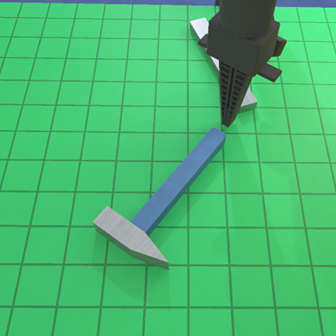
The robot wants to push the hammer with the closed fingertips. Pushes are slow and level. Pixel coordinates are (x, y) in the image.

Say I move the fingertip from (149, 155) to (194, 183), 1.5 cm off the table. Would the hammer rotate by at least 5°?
Yes.
